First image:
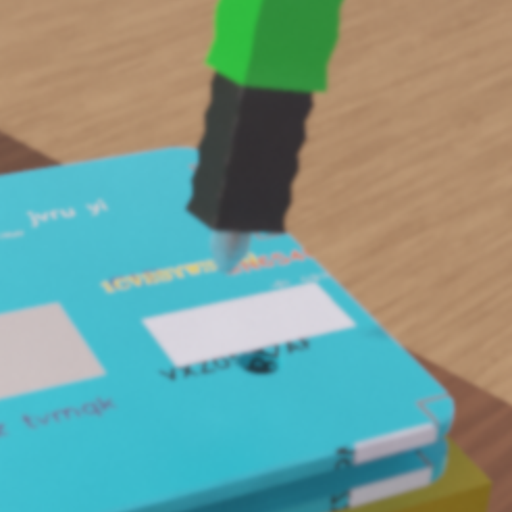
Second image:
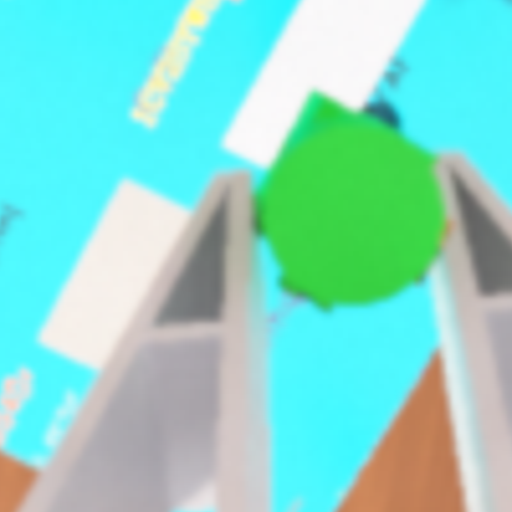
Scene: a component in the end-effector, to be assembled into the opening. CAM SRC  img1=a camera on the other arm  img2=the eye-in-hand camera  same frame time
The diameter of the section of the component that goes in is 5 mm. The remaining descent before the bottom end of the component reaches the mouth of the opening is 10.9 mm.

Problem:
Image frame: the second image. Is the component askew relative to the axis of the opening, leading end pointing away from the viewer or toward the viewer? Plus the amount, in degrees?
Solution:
15° away
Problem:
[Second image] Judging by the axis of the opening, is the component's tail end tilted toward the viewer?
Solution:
yes
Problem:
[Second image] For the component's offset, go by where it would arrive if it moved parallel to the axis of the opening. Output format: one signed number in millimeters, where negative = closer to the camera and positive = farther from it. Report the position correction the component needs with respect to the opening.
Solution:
1.4
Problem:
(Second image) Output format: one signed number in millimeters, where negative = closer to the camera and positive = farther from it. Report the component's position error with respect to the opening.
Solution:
-1.4
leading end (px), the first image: (224, 270)
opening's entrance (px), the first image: (259, 361)
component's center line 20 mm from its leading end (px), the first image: (256, 121)
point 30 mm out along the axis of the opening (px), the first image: (274, 153)
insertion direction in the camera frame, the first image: [-0.05, 0.89, 0.46]
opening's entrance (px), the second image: (378, 124)
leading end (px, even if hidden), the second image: (323, 152)
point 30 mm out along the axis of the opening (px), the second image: (397, 218)
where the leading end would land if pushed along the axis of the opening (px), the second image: (320, 122)
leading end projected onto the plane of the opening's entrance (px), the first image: (220, 341)
